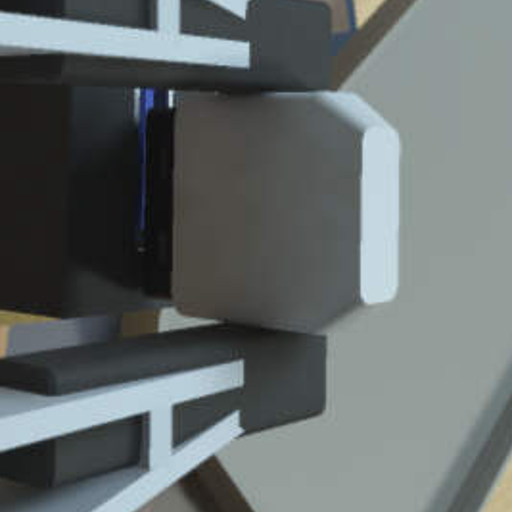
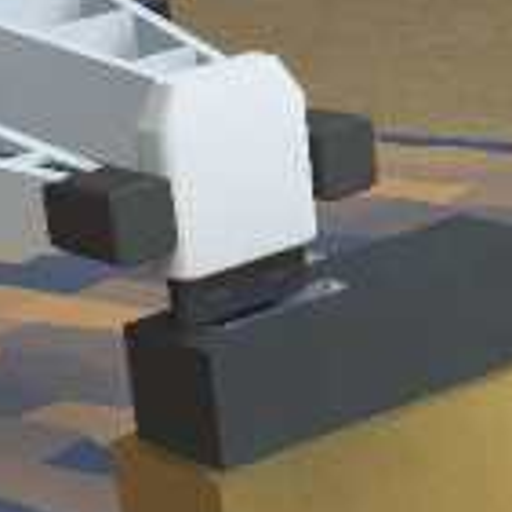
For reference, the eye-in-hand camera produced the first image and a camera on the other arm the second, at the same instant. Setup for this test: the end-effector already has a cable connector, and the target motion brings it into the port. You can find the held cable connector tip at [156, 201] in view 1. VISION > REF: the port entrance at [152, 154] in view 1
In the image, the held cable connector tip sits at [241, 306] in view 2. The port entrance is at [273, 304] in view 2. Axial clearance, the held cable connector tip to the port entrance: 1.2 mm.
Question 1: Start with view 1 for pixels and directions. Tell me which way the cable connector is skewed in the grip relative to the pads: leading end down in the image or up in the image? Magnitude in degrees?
0°
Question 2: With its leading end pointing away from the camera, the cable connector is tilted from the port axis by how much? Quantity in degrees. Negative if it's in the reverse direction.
0
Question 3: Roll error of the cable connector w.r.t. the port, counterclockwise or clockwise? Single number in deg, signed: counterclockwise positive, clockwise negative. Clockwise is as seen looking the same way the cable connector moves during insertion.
1
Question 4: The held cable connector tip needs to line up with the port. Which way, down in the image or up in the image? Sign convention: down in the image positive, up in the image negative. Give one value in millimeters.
-6
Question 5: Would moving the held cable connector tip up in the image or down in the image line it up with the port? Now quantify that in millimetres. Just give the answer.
up, 6 mm
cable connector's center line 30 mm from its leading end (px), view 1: [341, 212]
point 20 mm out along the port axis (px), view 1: [269, 156]
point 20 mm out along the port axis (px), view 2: [259, 172]
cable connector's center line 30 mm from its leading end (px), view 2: [218, 105]
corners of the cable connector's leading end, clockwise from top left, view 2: [169, 325], [293, 283], [311, 287], [186, 331]
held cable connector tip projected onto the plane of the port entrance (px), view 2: [242, 314]
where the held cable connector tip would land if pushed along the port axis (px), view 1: [149, 201]
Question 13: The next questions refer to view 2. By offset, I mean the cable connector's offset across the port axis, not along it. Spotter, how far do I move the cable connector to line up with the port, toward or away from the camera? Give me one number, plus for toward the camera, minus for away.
-3 mm
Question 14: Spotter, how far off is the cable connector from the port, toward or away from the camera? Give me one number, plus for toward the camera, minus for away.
+3 mm
